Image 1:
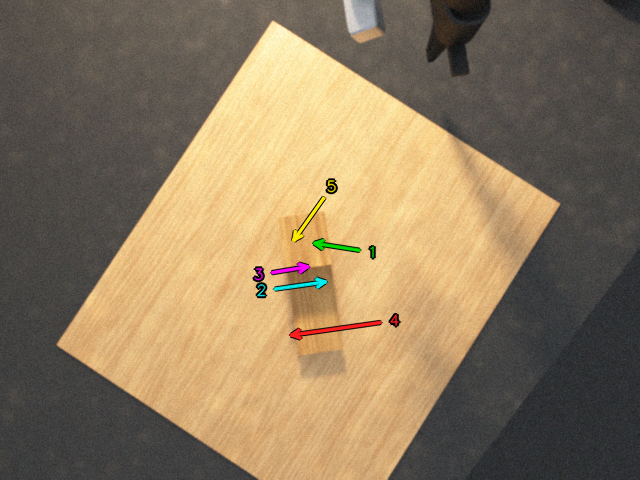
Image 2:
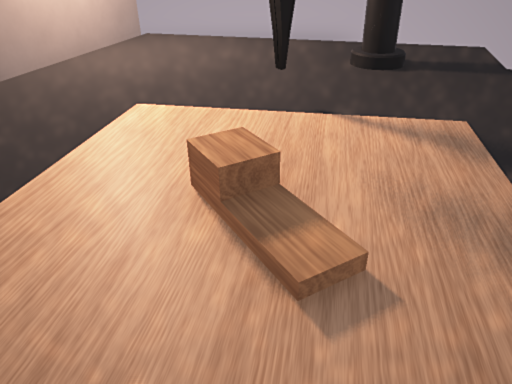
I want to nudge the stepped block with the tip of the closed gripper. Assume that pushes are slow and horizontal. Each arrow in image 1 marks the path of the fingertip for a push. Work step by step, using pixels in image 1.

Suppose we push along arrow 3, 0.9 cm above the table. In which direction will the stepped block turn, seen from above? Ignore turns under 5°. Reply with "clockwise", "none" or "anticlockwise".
Center of mass: (308, 266)
Path: (272, 272) to (307, 266)
The line of the push goes through the center of mass.
That leaves almost no lever to turn it.
Answer: none
